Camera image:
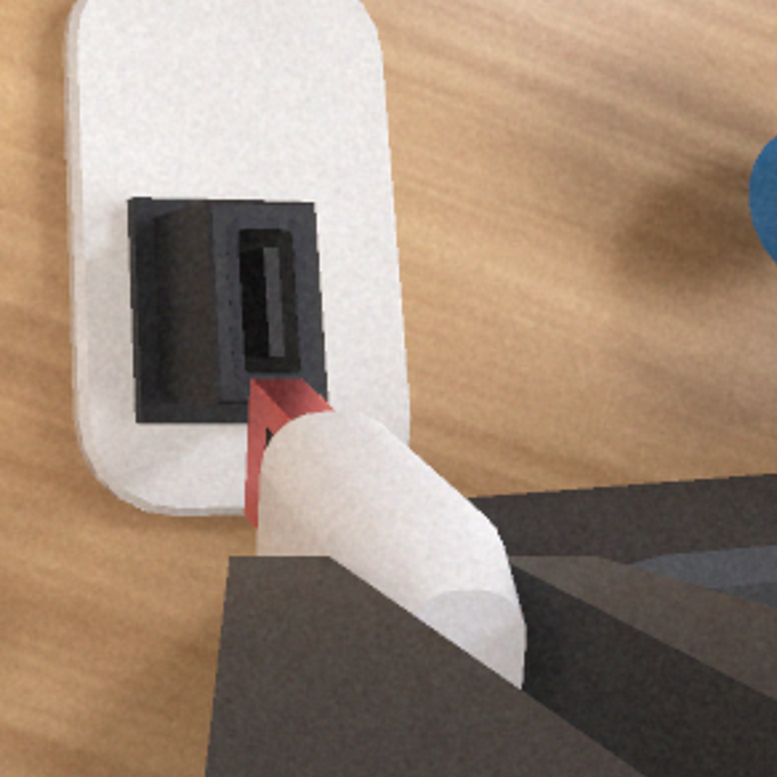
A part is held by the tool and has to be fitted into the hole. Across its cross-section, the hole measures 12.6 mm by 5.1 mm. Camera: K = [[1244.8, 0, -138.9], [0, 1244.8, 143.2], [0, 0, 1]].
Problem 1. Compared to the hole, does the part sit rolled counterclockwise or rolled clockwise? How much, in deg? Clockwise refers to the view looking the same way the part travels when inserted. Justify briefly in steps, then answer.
Across its tip, its midline runs from (246, 446) to (299, 446)
Matched to the hole, that would run from (246, 446) to (299, 447)
So it's rolled about 1° counterclockwise
Answer: counterclockwise, 1°

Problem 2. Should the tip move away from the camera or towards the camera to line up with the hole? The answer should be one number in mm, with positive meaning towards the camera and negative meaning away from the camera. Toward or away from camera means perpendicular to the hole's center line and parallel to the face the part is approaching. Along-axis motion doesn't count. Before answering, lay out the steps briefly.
Tip at (272, 446), hole at (268, 300)
Gap along the axis ≈ 2.3 mm
Pushed straight in, it lands at (260, 445)
Its miss has a component of 19.2 px towards the camera
Scale that way ≈ 10.93 px/mm
Offset = 19.2 / 10.93 = 1.8 mm
Answer: -1.8

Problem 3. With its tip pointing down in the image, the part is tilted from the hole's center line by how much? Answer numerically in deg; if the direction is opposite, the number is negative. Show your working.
Tip at (272, 446)
20 mm back along its center line: (369, 560)
If it were straight, that would be at (407, 461)
The difference has a component of 100.5 px down in the image
At about 15.33 px/mm, that's 100.5 / 15.33 = 6.6 mm
Its tail end leans asin(6.6 / 20) = 19° that way, so its tip points up in the image
Answer: -19

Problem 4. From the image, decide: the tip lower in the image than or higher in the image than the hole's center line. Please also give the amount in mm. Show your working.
Tip at (272, 446), hole at (268, 300)
Gap along the axis ≈ 2.3 mm
Pushed straight in, it lands at (260, 445)
Its miss has a component of 144.5 px down in the image
Scale that way ≈ 11.78 px/mm
Offset = 144.5 / 11.78 = 12.3 mm
Answer: lower, 12.3 mm

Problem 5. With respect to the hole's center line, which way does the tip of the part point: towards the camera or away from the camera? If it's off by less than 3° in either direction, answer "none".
away

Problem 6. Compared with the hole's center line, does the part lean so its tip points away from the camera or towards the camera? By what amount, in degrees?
away, 8°
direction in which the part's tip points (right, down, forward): [0.00, -0.15, 0.99]
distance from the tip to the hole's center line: 12.4 mm
